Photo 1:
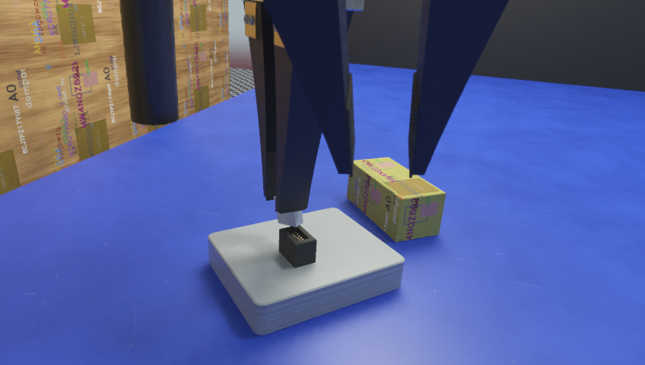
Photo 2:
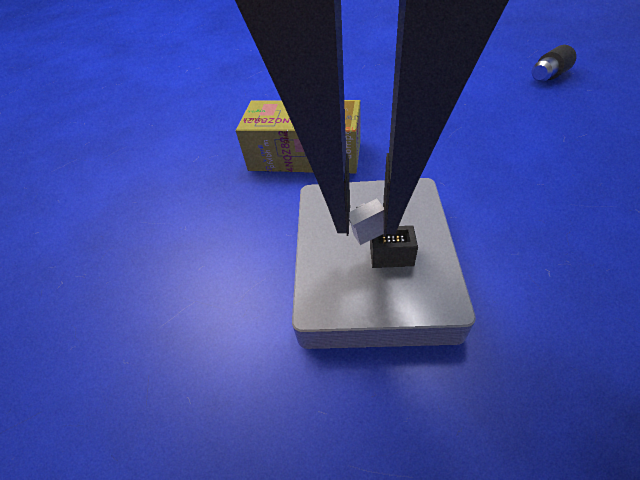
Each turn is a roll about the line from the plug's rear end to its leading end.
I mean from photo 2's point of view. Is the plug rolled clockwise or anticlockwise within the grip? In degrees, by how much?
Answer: Anticlockwise, 28.2 degrees
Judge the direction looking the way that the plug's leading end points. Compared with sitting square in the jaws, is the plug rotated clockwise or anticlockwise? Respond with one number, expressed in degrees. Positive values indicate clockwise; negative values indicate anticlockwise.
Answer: -28.2
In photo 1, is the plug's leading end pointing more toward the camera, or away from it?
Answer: Away
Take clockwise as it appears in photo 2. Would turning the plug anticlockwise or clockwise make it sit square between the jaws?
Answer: Clockwise
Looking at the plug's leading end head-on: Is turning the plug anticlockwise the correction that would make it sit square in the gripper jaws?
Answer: Yes
